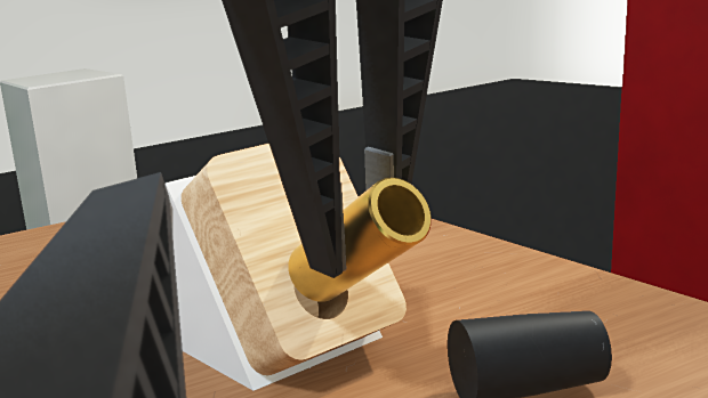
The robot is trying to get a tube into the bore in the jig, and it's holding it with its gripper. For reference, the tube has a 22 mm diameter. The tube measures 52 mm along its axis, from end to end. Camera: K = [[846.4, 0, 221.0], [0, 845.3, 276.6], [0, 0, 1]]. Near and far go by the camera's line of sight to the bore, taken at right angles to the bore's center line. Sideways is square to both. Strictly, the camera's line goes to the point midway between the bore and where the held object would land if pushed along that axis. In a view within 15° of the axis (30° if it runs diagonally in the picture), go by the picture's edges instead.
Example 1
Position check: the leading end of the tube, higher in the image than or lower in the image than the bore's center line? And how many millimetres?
6.0 mm higher
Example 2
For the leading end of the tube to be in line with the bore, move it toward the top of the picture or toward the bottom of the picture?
Down
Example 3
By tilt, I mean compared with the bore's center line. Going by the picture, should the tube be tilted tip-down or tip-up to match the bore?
tip-up
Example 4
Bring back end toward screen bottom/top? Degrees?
Toward screen bottom, 2°
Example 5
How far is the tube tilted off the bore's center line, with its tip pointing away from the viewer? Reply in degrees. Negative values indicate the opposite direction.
1
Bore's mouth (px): (321, 289)
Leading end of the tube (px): (316, 271)
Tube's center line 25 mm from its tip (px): (353, 244)
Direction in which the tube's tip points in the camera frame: [-0.38, 0.35, 0.86]
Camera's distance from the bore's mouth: 29.9 cm
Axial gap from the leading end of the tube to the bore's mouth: 2.6 mm
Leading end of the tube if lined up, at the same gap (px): (325, 286)
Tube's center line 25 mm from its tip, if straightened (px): (356, 246)
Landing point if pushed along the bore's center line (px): (312, 274)
